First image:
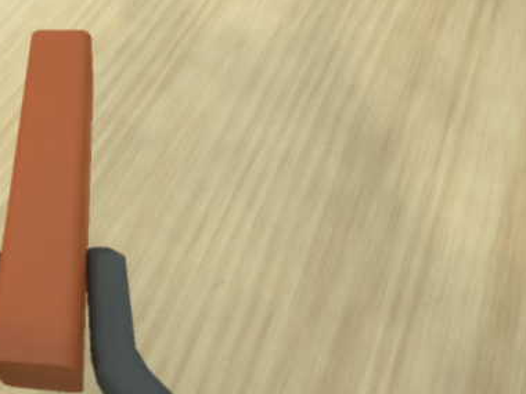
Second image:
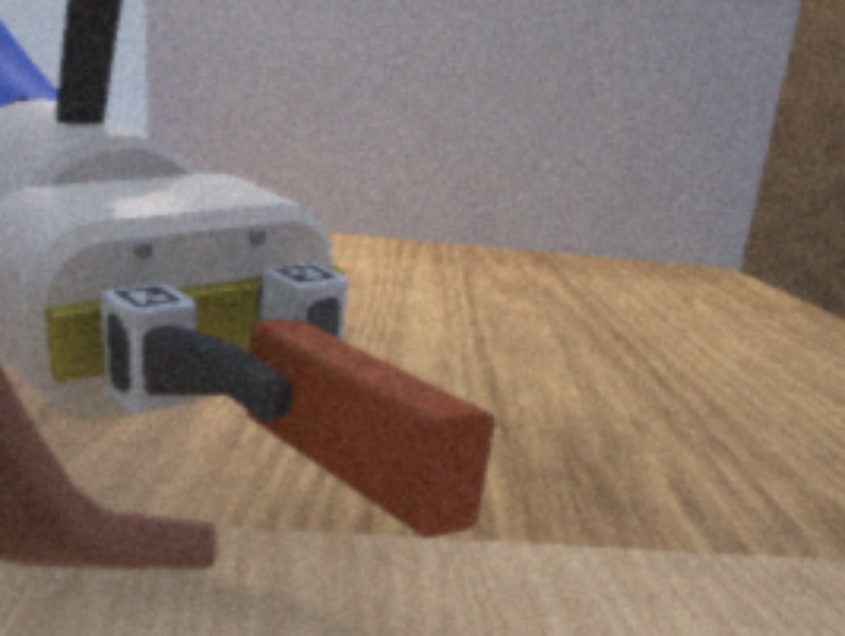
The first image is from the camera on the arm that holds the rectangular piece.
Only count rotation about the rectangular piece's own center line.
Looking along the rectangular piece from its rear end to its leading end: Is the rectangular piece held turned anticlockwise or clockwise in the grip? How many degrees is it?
anticlockwise, 5 degrees
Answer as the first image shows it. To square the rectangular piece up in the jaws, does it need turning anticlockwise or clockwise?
clockwise
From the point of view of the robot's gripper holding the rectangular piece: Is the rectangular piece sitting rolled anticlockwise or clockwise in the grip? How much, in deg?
anticlockwise, 5 degrees
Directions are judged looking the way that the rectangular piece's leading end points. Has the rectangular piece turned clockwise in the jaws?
no
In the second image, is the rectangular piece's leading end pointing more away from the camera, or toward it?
toward
